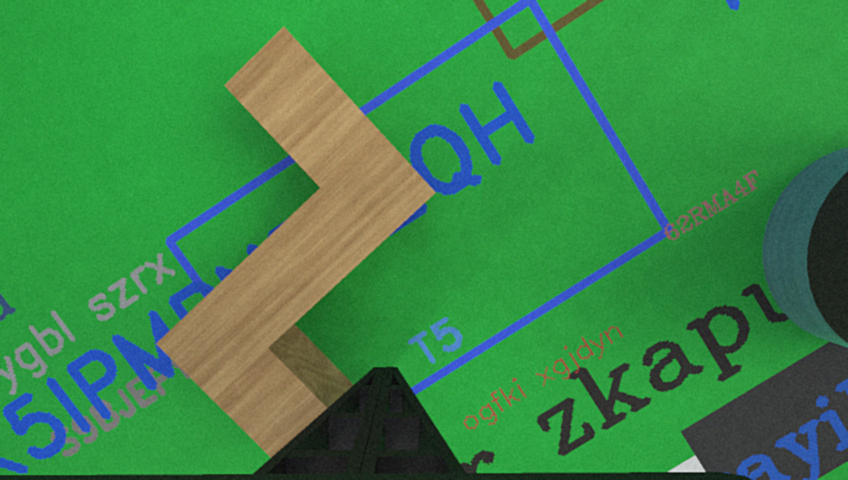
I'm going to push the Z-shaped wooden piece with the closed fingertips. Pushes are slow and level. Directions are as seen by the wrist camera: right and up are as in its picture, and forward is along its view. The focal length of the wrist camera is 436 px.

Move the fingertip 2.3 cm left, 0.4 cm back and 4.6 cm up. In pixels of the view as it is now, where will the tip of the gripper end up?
[297, 203]

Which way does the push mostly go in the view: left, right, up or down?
up

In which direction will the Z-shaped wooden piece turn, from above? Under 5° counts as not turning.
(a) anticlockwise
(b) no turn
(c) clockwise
a
